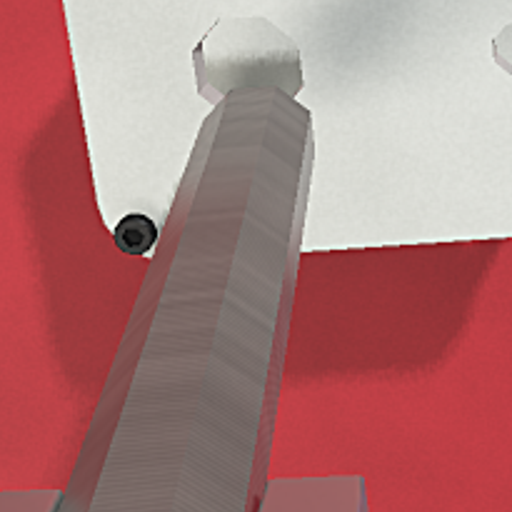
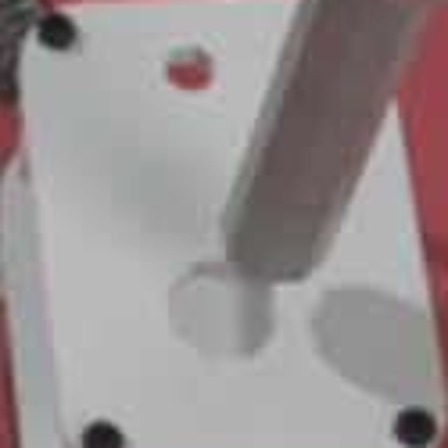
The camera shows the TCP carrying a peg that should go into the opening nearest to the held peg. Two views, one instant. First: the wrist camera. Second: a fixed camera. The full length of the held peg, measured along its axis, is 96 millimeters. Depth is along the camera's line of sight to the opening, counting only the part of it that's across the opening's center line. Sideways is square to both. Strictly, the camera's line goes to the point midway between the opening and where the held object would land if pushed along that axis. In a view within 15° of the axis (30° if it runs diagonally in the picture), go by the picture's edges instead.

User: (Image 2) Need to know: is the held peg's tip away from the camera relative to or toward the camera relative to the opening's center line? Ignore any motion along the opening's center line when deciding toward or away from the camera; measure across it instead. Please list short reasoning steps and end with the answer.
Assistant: Image 2: tip at [272, 243], opening at [223, 309]
Image 1: tip at [260, 133], opening at [247, 68]
Let g be the gap along the axis, d the offset away from image 2's camera, and s the offset to the right in image 2
s ≈ 3.6 mm
In image 2 it looks 11.1 mm out along the axis: 0.45 g + 0.89 d - 0.01 s = 11.1
In image 1 it looks 6.2 mm out along the axis: 0.38 g - 0.3 d + 0.87 s = 6.2
Solving: g = 12.8 mm, d = 6.0 mm
Final answer: away
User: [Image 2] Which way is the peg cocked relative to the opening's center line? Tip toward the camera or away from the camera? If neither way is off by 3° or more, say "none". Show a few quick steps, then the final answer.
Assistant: Tip at [272, 243]
50 mm back along its center line: [353, 31]
If it were straight, that would be at [332, 68]
The difference has a component of 42.9 px away from the camera
At about 6.6 px/mm, that's 42.9 / 6.6 = 6.5 mm
Its rear end leans asin(6.5 / 50) = 7° that way, so its tip points toward the camera
Final answer: toward
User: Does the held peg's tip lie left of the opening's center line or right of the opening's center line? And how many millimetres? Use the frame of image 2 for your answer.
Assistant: 3.6 mm right
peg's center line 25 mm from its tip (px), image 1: [238, 218]
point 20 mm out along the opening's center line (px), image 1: [212, 114]
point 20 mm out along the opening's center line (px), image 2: [243, 247]
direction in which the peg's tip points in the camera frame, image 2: [-0.04, 0.56, 0.83]
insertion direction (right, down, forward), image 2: [0.02, 0.46, 0.89]
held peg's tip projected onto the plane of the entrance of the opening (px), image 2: [258, 282]
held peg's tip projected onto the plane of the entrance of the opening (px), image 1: [279, 102]
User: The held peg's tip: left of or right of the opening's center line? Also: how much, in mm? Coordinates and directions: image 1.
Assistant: 4.4 mm right
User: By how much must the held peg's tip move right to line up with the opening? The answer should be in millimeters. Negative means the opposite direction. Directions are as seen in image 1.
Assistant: -4.4
